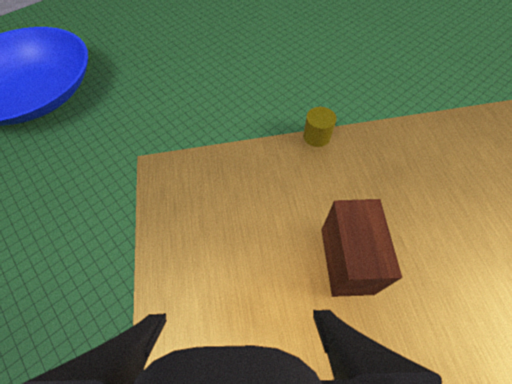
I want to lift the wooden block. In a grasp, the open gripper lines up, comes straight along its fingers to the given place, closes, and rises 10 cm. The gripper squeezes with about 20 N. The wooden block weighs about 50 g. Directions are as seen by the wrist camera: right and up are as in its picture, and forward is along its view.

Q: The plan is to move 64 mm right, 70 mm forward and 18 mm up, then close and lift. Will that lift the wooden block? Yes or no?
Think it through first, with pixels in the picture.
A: Open fingertips: (286, 249) and (384, 246)
Their height above the table: 25 mm
Way in: clear.
The fingers overlap it by 34 mm from their tips.
Width at the pads: 31 mm
Once gripped, the pads press on it head-on.
Weight: about 50 g
Center of mass: (355, 249)
The pads can hold that.
Answer: Yes
